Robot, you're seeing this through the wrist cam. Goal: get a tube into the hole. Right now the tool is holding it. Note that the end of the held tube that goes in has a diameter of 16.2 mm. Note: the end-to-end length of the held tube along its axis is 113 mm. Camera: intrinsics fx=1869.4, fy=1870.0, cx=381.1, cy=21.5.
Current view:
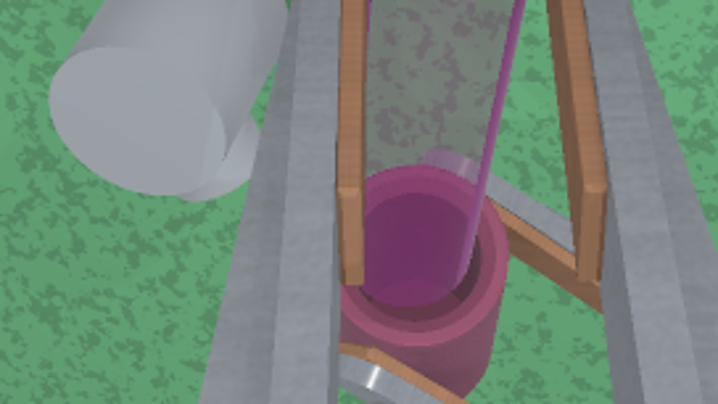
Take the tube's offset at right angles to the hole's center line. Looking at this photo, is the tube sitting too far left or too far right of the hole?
It's sitting too far left.

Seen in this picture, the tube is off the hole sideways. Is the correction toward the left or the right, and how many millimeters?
Toward the right, 1.3 mm

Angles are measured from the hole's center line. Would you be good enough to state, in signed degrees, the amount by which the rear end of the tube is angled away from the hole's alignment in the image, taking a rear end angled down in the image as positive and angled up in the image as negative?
-11°

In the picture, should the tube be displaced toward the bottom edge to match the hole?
No

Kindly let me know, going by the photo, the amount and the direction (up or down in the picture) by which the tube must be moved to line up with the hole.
Up, 1.5 mm

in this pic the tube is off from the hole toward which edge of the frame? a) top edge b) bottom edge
b

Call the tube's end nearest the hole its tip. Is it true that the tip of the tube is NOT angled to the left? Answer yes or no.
no
